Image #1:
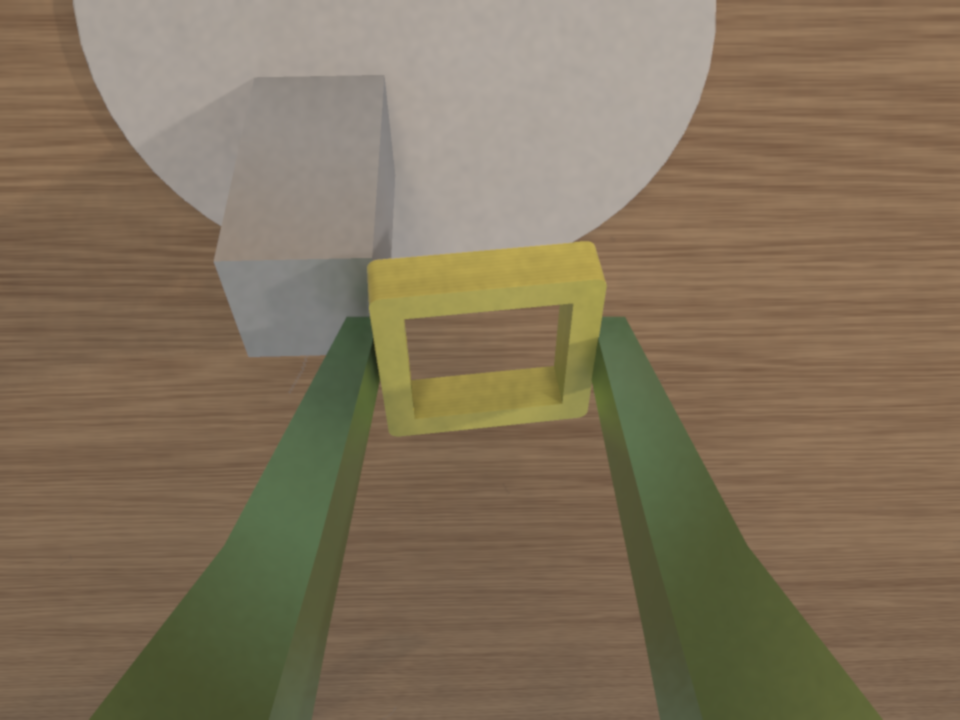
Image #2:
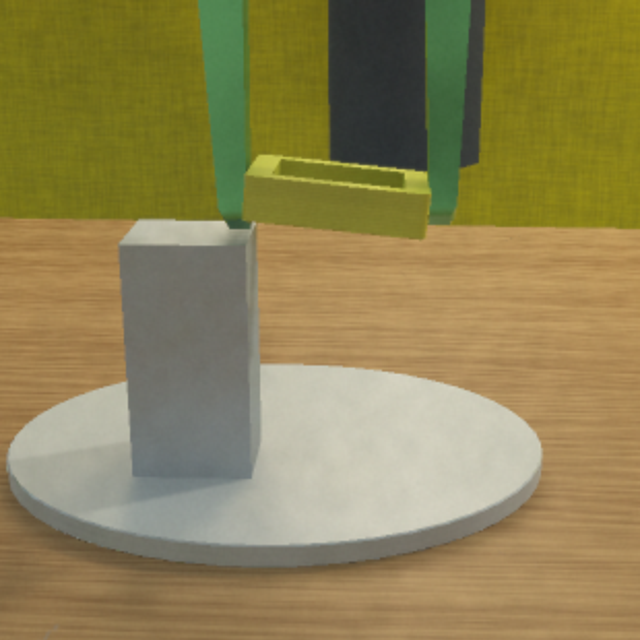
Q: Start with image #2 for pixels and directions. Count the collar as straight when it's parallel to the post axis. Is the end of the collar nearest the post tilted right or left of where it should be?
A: left
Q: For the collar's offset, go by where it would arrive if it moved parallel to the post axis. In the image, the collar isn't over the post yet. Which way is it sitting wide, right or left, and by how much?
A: Right, 26.0 mm
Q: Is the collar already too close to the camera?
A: Yes
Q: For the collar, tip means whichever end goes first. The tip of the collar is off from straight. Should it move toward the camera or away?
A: away
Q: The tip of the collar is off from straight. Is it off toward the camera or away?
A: toward
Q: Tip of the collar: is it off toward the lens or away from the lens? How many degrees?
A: Toward the lens, 2°
